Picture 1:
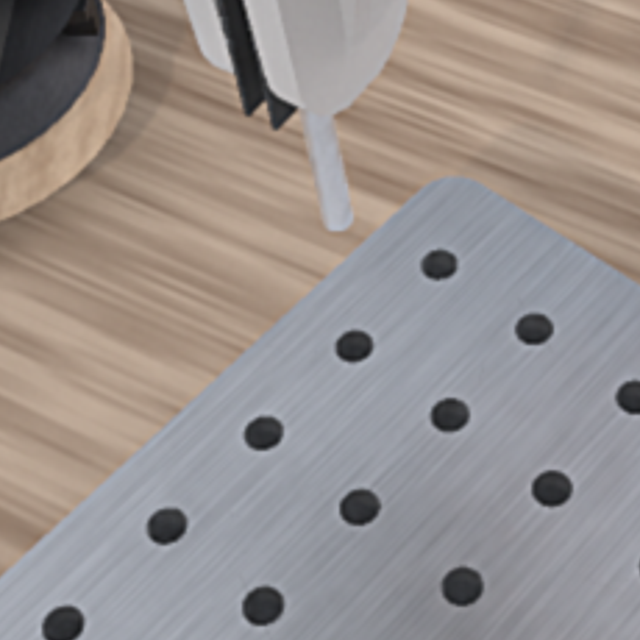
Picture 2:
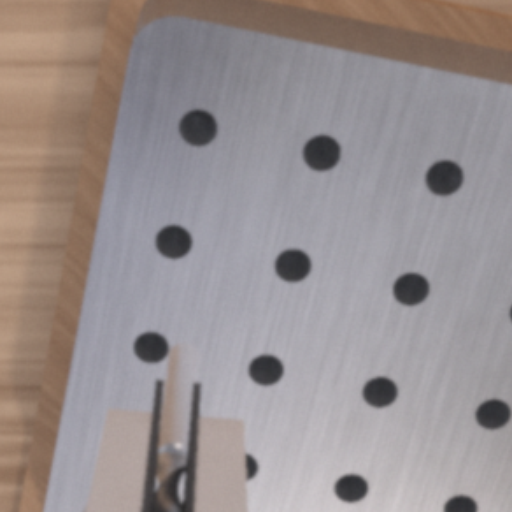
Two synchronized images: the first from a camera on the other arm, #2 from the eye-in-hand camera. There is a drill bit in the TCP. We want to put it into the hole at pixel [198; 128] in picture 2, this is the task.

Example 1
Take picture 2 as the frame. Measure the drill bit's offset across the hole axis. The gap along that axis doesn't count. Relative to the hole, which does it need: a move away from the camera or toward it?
toward

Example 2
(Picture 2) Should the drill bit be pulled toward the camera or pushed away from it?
pulled
